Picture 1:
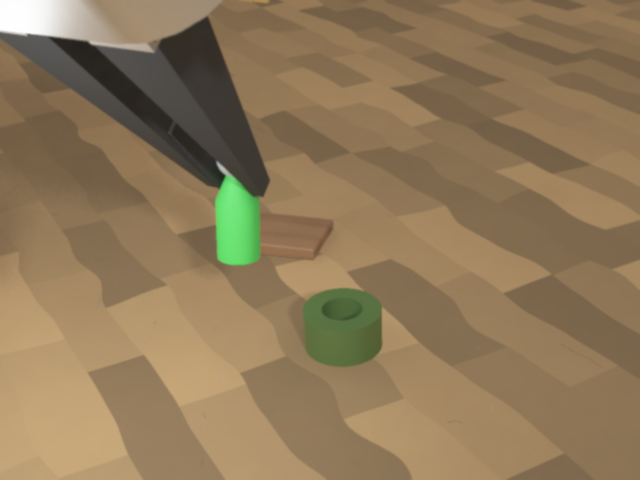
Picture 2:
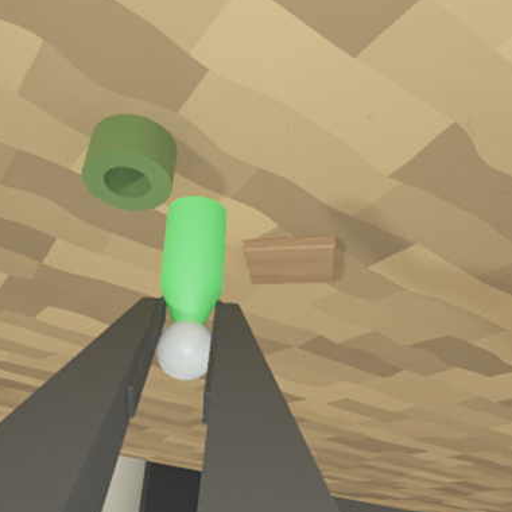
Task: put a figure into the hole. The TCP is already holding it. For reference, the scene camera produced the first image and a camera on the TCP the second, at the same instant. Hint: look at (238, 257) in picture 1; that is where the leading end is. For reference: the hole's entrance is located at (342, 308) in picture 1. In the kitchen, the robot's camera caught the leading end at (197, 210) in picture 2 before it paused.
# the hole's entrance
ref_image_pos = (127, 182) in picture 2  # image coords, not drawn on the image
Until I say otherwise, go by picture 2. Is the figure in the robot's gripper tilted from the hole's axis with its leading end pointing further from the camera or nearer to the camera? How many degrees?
Nearer, 7 degrees
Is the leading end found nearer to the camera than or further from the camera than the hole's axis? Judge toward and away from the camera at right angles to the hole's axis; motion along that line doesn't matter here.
Nearer
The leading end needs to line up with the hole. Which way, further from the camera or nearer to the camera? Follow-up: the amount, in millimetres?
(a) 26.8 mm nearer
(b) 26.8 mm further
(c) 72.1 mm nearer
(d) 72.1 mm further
b
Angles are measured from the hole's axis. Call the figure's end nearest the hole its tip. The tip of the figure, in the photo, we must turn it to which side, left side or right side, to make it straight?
right
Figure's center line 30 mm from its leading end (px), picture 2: (187, 338)
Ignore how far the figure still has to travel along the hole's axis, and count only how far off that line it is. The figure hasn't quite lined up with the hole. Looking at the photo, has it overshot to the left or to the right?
It has overshot to the right.
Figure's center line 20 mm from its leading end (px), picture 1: (237, 197)
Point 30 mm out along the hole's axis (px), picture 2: (109, 270)
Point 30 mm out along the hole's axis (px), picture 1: (339, 229)
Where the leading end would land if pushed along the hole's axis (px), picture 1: (245, 326)
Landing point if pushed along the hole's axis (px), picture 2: (207, 128)
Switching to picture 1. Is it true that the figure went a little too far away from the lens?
No
